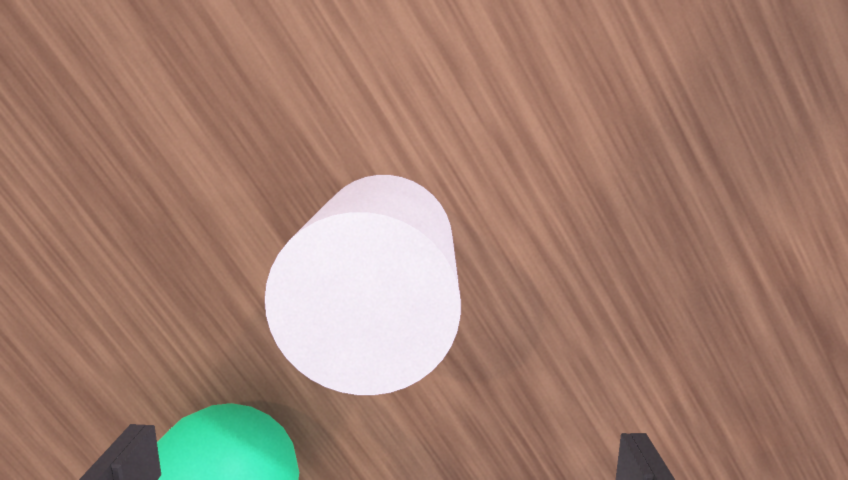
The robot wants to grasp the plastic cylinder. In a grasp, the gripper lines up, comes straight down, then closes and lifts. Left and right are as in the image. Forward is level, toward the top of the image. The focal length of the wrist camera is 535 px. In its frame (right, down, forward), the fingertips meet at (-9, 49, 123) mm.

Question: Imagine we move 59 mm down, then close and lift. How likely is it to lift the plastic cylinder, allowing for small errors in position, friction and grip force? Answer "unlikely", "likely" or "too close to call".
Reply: unlikely

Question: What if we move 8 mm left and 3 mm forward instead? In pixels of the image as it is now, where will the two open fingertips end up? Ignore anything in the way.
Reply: (122, 436) and (583, 444)

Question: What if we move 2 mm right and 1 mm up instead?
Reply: (164, 451) and (625, 460)
